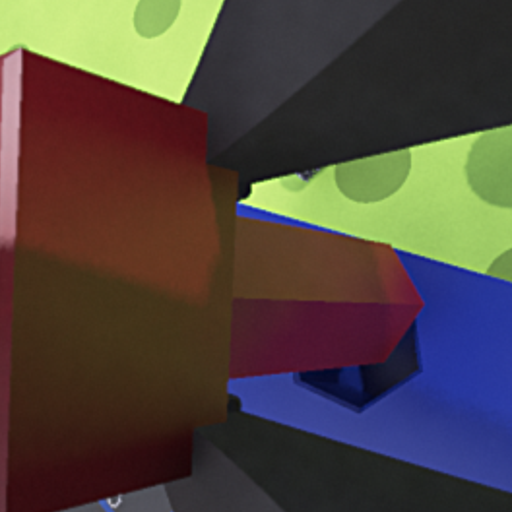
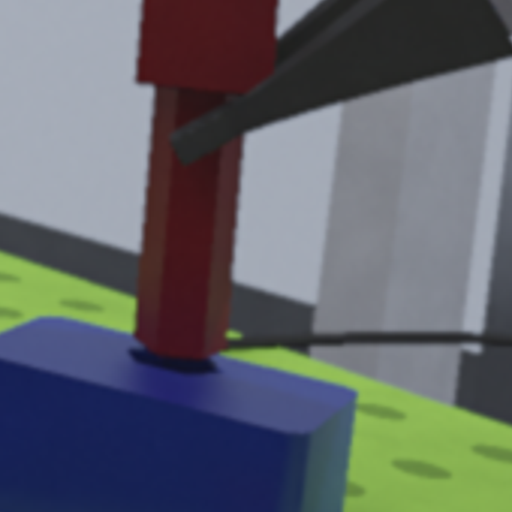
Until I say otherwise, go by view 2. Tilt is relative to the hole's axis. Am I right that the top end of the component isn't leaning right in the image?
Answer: Yes

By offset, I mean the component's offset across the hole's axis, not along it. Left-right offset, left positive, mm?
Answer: -0.8 mm

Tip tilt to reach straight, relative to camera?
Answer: 5° toward the camera.

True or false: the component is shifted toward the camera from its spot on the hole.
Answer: False
